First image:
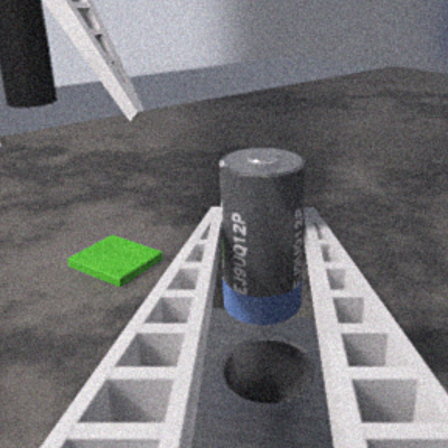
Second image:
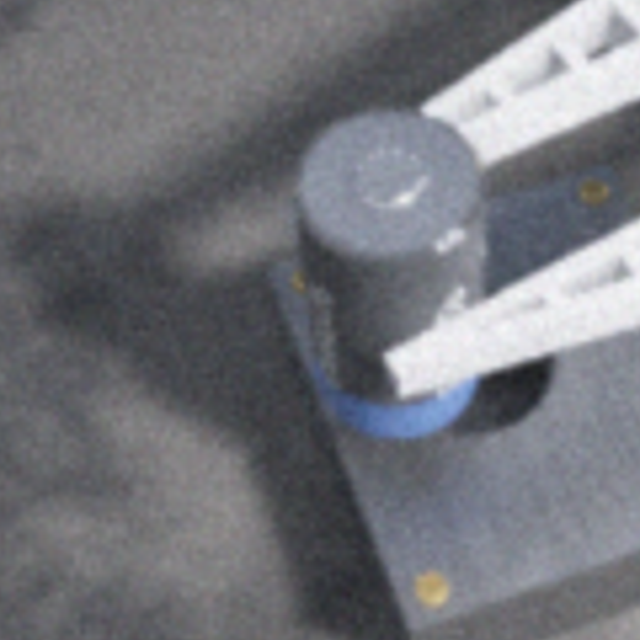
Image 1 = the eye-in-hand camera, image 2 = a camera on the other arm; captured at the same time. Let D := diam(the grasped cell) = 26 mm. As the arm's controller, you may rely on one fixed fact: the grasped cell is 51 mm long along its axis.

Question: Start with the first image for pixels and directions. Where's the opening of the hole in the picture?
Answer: [268, 367]
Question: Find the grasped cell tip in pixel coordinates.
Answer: [262, 301]
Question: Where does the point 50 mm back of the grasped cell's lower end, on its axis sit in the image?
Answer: [262, 160]
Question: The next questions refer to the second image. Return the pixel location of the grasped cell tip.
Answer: [396, 367]
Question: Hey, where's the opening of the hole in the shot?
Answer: [471, 359]
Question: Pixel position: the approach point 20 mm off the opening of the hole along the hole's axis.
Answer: [474, 296]
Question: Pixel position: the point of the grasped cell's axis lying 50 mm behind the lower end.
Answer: [389, 181]
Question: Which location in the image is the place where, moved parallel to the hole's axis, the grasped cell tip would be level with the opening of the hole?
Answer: [398, 407]
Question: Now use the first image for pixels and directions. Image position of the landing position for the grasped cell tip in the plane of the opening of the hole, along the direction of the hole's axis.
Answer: [262, 334]
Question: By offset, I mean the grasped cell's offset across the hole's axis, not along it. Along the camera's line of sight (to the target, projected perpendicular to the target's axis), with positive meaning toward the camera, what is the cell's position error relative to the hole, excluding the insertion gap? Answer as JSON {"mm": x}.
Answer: {"mm": -15.5}
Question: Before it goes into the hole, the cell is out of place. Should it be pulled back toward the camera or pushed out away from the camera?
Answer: Pulled back
